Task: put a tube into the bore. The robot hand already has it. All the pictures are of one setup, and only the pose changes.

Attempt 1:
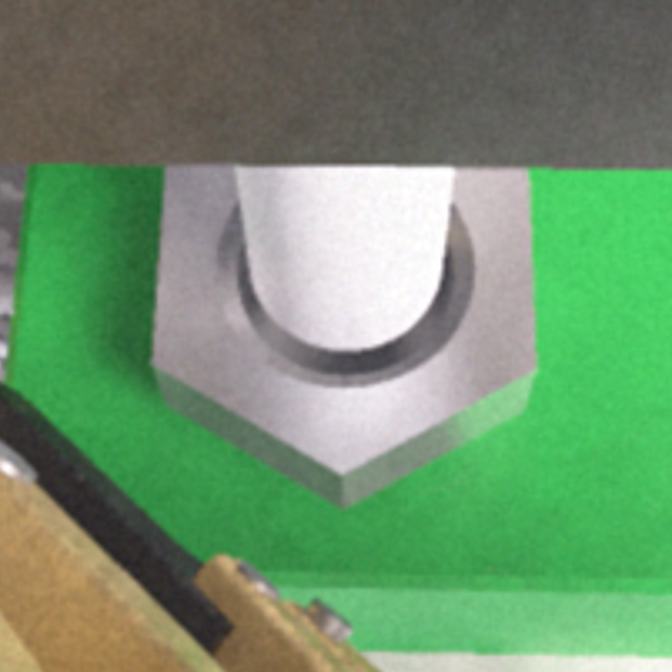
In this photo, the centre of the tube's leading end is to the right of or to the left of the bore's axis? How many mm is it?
0.0 mm
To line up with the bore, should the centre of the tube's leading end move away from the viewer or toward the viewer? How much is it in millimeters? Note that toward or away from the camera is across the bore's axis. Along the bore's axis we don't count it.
0.0 mm
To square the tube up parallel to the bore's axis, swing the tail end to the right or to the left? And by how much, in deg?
0.0°
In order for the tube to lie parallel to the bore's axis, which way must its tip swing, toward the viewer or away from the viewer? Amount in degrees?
0.0°
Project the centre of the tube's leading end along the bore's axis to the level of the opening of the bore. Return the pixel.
(345, 265)
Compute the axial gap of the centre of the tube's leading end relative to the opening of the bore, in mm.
1.2

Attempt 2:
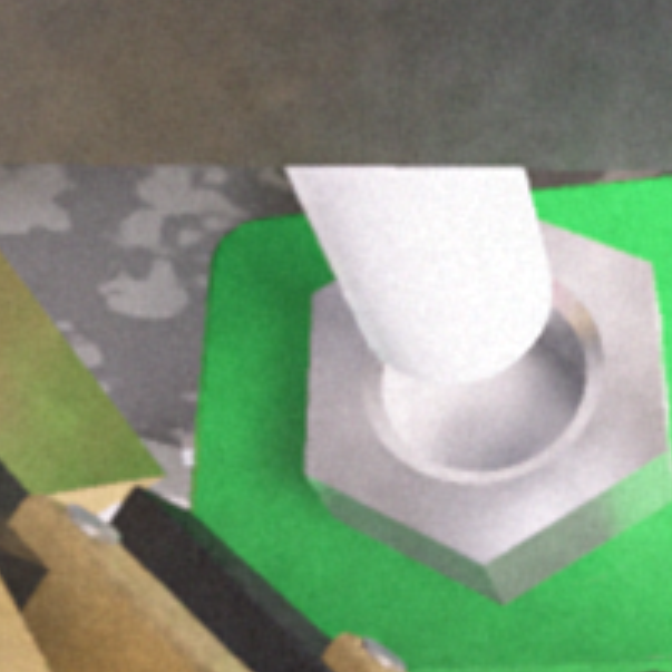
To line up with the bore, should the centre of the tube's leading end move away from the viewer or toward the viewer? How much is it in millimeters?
0.4 mm away
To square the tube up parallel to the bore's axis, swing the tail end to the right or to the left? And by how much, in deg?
0.3° left
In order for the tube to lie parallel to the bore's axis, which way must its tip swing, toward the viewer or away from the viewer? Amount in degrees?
0.2° away
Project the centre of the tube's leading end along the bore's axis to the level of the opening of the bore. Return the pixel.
(480, 371)
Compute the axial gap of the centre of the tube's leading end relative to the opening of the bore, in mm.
16.5

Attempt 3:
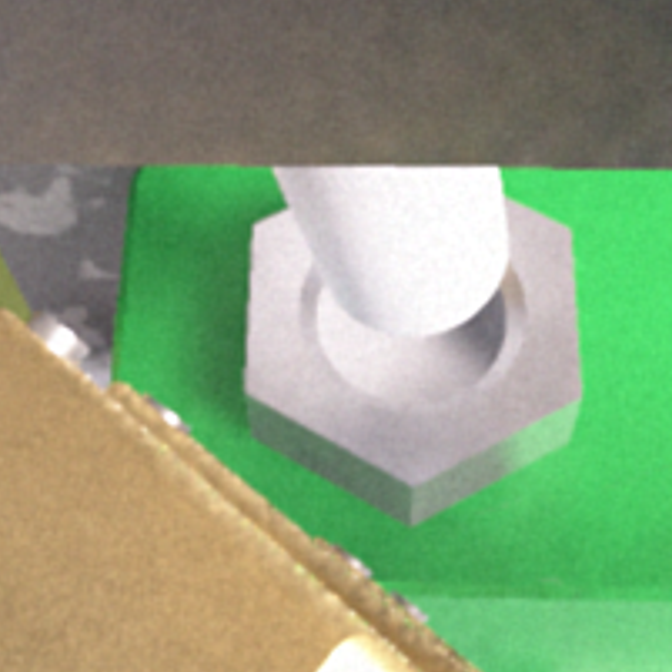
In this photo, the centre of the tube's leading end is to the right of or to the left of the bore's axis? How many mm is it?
0.6 mm left
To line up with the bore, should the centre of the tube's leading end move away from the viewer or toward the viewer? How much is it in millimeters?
5.6 mm away
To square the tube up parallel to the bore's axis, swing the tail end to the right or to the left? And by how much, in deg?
7.3° right
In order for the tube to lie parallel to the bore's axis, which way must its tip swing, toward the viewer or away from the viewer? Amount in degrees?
8.5° toward
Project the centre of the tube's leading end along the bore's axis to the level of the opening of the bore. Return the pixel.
(403, 352)
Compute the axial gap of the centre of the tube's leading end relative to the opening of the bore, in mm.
24.0

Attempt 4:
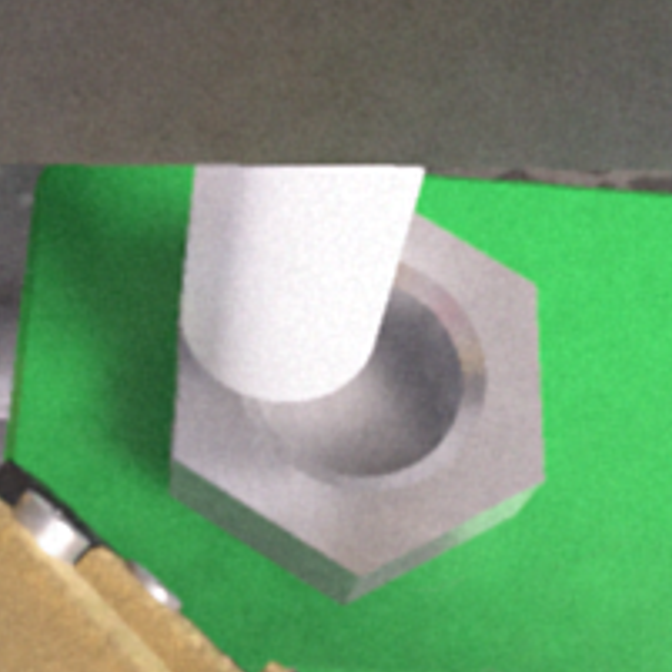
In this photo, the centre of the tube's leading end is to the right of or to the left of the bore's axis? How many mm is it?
9.5 mm left
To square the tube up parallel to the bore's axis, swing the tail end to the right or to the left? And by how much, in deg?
3.1° right
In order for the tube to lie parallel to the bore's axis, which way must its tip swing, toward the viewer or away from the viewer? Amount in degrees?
9.0° away
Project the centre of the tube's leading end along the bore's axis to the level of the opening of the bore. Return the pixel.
(268, 352)
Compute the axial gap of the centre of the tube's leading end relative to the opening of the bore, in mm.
9.9

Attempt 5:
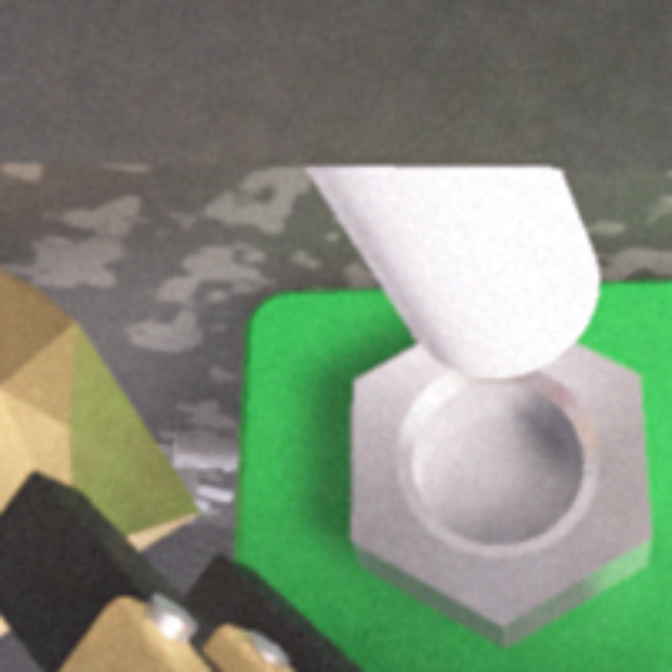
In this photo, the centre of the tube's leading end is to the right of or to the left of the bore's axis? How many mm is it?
1.6 mm right
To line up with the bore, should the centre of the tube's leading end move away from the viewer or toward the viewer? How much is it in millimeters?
1.9 mm away
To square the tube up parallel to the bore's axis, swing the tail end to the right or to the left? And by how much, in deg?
12.2° right
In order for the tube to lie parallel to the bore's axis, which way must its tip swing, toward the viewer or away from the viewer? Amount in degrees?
4.8° away
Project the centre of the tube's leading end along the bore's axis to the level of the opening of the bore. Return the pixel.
(511, 470)
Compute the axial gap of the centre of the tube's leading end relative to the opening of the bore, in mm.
55.0

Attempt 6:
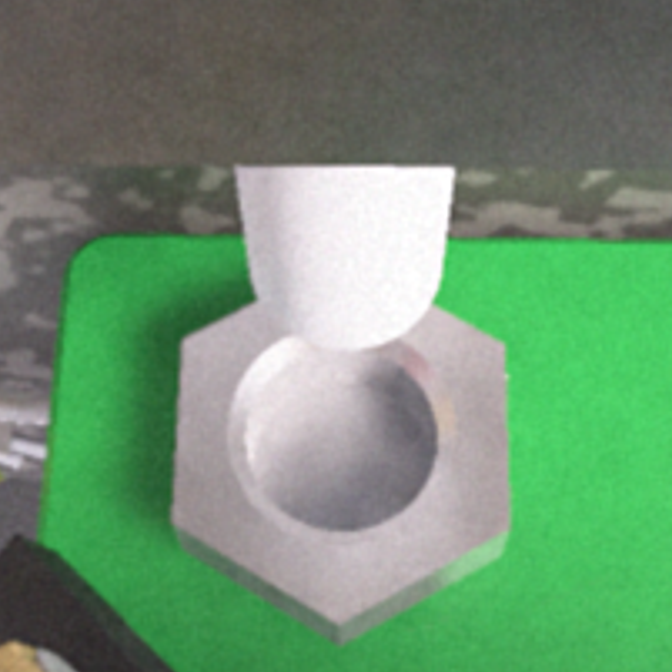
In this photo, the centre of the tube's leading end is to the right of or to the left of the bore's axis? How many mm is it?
0.6 mm right
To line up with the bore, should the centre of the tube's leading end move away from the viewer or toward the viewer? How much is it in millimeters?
8.7 mm toward
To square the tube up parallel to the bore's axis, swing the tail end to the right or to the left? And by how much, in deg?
0.0°
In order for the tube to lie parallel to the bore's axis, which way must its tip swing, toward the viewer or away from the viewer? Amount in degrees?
0.0°
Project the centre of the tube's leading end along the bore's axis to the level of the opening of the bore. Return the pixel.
(346, 358)
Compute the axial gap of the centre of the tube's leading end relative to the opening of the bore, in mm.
28.1

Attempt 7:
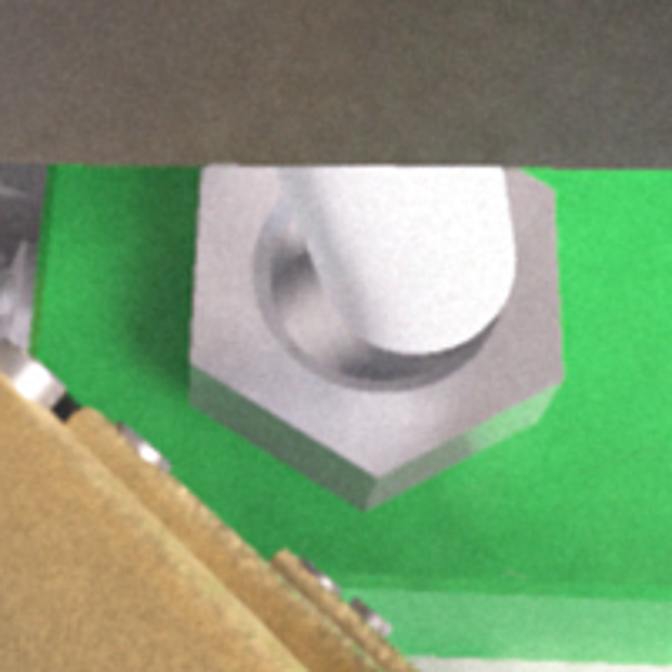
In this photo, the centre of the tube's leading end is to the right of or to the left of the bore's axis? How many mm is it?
3.4 mm right
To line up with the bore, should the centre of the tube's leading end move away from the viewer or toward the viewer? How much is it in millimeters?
0.4 mm away
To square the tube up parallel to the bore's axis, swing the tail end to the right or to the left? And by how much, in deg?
13.9° right
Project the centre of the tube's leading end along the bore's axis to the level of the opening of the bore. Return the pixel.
(409, 286)
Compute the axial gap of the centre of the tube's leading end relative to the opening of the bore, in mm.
5.8

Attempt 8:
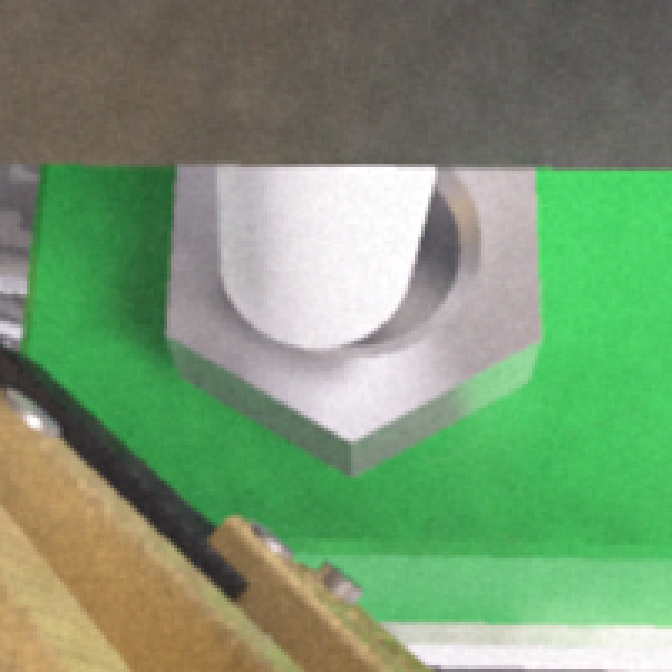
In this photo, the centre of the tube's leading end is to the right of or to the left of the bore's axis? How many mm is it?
4.0 mm left
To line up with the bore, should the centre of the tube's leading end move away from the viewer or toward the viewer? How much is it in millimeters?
3.5 mm away
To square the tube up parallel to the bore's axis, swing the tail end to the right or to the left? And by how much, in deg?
3.6° left
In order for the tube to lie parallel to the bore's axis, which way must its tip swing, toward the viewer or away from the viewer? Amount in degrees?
0.2° toward
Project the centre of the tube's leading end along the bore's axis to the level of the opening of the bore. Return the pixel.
(315, 271)
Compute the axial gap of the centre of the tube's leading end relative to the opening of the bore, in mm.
3.3
